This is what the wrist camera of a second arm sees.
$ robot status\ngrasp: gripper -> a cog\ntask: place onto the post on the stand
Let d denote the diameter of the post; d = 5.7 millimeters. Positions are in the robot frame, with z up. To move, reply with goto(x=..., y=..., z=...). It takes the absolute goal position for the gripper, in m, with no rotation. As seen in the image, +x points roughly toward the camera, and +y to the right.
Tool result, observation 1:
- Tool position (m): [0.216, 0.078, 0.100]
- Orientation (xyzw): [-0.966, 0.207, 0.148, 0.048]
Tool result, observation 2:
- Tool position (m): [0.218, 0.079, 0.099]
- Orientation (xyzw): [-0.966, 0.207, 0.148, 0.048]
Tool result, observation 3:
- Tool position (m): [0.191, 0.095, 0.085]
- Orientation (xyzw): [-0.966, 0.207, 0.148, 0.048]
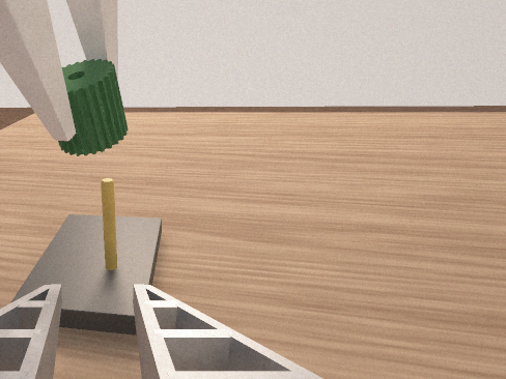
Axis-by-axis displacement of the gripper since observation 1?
[-0.025, 0.017, -0.015]

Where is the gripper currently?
[0.191, 0.095, 0.085]

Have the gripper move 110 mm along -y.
goto(x=0.191, y=-0.015, z=0.085)
